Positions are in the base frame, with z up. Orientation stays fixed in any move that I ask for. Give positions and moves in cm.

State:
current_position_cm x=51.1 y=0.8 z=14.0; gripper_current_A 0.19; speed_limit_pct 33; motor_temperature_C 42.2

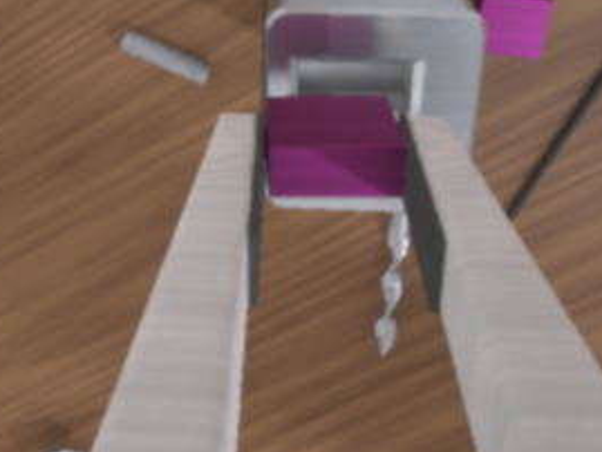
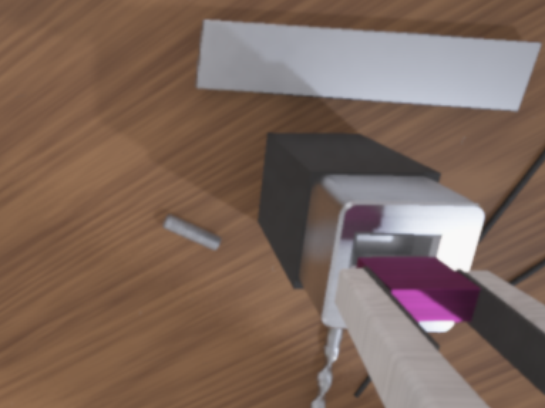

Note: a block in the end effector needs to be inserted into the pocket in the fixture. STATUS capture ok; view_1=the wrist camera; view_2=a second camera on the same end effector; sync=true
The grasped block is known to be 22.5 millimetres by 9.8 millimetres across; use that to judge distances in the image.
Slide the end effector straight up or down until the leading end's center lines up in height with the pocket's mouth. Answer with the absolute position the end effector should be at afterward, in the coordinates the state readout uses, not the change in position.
x=51.1 y=0.8 z=12.4
